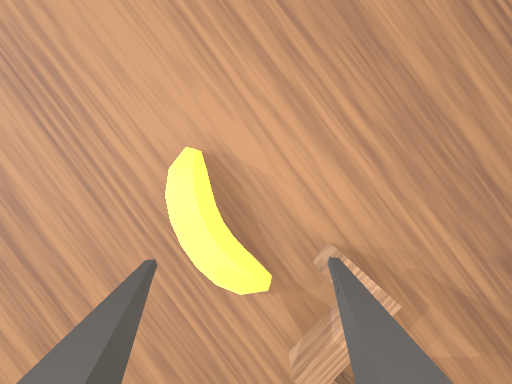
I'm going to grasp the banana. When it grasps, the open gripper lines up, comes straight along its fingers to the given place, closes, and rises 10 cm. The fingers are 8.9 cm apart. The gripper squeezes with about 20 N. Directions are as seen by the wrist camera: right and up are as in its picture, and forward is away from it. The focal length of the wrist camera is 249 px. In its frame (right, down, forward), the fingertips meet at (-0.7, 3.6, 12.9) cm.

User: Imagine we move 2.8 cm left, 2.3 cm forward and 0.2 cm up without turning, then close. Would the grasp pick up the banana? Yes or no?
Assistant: No

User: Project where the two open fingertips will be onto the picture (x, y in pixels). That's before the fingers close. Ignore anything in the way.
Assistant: (125, 248) and (271, 246)

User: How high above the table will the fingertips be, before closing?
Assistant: 2.9 cm

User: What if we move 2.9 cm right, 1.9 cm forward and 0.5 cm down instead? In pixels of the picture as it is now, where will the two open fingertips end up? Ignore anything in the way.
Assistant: (218, 262) and (368, 260)

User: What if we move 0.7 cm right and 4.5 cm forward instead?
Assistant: (191, 244) and (319, 242)

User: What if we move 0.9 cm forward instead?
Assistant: (162, 257) and (323, 255)
